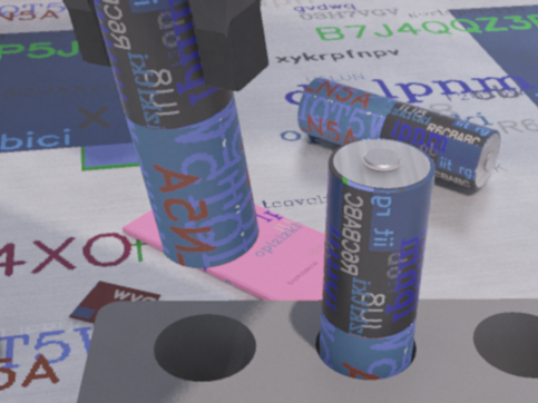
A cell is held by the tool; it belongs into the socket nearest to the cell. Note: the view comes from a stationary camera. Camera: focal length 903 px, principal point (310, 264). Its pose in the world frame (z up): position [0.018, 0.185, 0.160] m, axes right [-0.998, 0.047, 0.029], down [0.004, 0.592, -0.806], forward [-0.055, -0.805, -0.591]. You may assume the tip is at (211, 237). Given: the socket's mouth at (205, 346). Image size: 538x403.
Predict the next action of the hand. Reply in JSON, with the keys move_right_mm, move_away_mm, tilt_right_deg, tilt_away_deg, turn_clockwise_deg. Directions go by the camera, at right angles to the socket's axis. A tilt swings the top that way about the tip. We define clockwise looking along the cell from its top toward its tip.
{"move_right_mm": -2.4, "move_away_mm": -6.4, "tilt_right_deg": 8, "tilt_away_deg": 3, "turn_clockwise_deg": 0}
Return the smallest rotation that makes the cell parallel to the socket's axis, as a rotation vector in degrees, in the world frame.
[4, -8, 0]
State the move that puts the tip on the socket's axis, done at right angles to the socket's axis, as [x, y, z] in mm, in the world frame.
[1.9, 6.6, 0.0]
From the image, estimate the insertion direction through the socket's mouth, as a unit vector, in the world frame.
[0.00, 0.00, -1.00]
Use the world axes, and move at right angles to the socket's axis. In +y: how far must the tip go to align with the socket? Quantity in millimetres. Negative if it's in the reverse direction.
6.6
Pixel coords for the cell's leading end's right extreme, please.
(259, 229)
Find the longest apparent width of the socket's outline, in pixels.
103 px
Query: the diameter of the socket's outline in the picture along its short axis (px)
67 px
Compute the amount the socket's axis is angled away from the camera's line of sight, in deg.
48.7°
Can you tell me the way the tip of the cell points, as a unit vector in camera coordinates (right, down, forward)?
[0.11, 0.76, 0.64]
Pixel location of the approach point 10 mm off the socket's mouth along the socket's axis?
(203, 311)
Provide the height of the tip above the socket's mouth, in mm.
25.1 mm
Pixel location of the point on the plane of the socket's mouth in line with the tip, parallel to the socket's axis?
(214, 327)
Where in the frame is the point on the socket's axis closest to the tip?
(200, 255)
